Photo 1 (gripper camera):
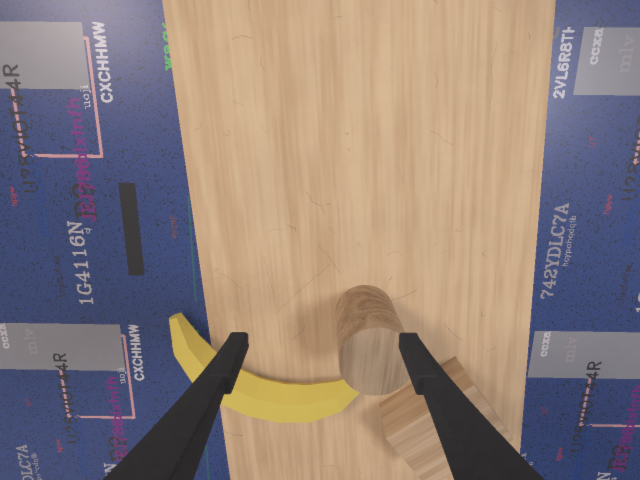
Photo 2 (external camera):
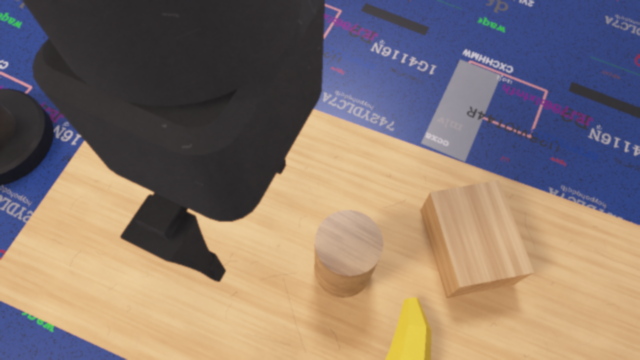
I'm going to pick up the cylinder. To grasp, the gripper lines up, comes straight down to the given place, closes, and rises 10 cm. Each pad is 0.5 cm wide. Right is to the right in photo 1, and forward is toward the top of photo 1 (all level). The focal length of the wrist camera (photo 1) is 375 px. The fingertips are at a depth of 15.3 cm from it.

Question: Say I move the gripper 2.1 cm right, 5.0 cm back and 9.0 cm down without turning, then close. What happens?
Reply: A finger hits the cylinder on the way in.
